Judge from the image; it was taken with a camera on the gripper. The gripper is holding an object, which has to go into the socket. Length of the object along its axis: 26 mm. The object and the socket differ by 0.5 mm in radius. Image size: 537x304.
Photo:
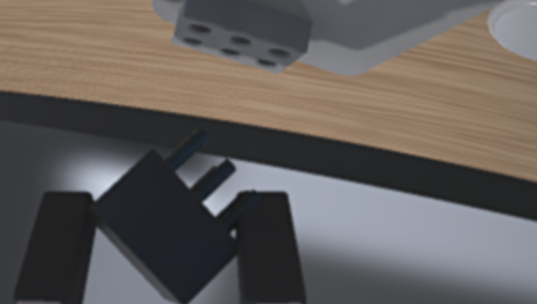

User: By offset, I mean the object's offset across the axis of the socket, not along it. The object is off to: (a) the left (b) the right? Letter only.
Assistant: b
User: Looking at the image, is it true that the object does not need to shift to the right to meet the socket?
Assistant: Yes
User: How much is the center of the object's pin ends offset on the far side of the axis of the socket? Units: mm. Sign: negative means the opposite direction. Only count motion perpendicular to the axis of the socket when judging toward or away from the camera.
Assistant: 6.7
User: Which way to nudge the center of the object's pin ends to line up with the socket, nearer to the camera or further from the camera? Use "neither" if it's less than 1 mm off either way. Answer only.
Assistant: Nearer
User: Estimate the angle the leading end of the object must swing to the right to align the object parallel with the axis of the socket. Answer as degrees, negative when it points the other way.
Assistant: -32
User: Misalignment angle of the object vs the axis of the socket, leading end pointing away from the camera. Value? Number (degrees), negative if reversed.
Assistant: 15
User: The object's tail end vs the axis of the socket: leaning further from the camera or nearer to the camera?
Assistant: Nearer
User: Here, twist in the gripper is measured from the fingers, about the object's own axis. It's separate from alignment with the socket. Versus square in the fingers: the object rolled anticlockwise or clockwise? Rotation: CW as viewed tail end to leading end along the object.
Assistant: Clockwise
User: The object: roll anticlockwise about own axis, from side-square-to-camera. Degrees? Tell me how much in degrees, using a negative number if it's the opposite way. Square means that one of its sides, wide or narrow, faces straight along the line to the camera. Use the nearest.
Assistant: -6
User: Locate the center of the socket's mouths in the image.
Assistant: (235,47)
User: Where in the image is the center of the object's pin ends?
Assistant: (224,168)
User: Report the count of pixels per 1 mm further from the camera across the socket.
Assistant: 1.7
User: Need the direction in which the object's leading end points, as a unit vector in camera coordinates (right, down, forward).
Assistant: [0.70, -0.67, 0.24]
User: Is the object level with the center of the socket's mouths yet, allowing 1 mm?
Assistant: No
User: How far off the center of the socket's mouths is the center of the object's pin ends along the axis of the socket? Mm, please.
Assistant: 23.3 mm
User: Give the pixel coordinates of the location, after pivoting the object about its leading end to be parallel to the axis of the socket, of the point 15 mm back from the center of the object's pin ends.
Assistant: (208,240)
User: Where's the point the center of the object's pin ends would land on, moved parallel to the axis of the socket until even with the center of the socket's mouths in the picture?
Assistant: (248,62)
